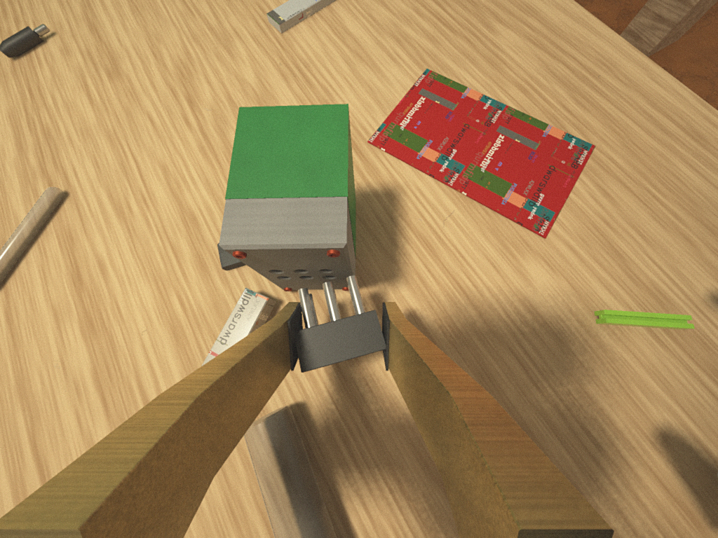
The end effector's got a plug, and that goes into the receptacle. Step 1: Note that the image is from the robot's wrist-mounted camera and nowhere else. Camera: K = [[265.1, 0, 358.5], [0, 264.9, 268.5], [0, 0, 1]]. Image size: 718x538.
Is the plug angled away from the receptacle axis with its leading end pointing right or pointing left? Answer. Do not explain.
left

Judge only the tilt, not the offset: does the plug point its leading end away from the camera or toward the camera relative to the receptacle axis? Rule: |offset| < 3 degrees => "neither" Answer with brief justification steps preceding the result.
If it were straight, the plug would be seen about 78° from end-on
It's seen about 74° from end-on
Its back end leans 78 - 74 = 4° toward the camera, so its leading end points away from the camera
Answer: away

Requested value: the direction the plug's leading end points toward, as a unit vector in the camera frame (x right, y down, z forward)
[-0.26, -0.92, 0.31]

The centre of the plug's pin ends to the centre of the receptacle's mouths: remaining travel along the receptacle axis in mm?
5.7 mm

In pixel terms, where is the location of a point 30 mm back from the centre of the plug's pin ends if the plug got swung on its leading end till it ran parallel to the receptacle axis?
[326, 348]

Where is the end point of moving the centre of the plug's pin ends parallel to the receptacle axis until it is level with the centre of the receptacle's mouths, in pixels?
[328, 275]
